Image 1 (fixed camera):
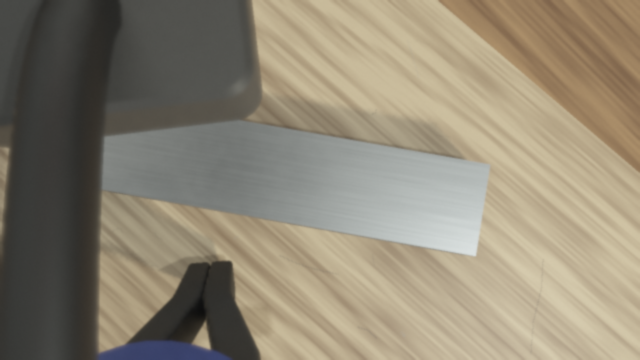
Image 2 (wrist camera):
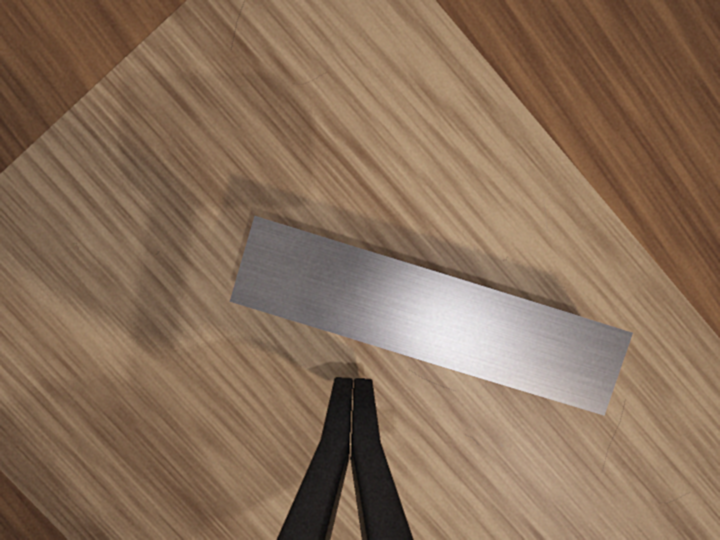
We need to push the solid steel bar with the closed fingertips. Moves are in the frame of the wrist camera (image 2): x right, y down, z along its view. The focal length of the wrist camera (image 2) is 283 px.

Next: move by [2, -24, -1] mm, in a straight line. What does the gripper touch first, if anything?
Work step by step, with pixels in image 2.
Path of the gripper's tip: [352, 388] to [356, 331]
Height above the table: 9 mm to 9 mm
After 19 mm, a finger hits the solid steel bar at [373, 335].
Answer: The solid steel bar

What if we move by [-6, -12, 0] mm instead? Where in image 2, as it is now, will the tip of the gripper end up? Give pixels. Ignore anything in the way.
[337, 361]

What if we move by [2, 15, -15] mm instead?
[357, 446]
